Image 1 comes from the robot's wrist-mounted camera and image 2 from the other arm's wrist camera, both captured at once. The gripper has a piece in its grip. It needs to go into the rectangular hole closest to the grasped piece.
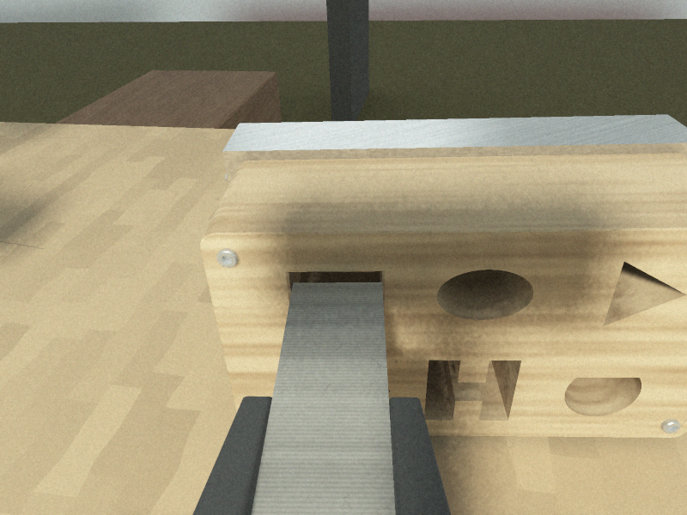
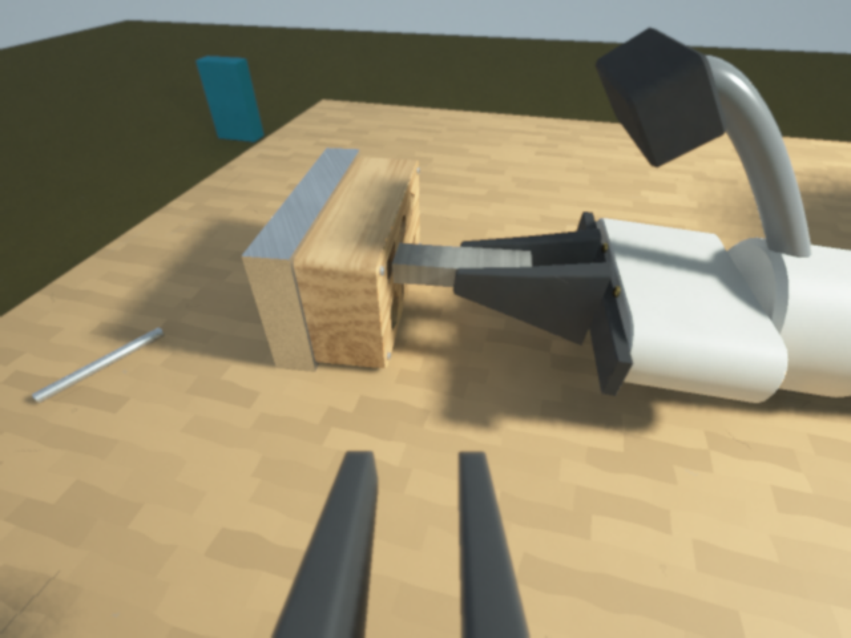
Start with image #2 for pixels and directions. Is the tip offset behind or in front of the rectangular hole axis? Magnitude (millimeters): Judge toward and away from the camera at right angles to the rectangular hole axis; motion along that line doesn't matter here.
Behind, 0.4 mm
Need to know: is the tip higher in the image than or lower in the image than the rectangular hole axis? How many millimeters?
Higher, 0.3 mm
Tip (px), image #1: (338, 303)
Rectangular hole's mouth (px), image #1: (336, 296)
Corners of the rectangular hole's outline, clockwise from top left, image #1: (288, 273), (382, 272), (381, 317), (293, 318)
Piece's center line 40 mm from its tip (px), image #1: (328, 481)
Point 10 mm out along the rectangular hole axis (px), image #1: (334, 328)
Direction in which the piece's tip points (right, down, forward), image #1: [0.03, -0.55, 0.83]
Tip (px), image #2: (396, 262)
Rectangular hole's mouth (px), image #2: (391, 262)
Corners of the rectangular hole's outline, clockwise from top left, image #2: (394, 241), (395, 262), (388, 285), (386, 263)
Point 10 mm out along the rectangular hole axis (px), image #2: (412, 264)
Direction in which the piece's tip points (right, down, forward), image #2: [-0.99, -0.08, 0.10]
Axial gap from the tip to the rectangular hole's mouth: 2.4 mm
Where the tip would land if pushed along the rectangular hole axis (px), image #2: (391, 262)
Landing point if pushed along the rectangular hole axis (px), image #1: (338, 296)
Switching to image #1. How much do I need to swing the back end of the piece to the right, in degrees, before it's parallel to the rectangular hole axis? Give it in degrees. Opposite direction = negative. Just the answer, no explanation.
0
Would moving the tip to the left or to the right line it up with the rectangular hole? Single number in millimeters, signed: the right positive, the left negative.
-0.6
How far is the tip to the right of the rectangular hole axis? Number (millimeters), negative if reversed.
0.6
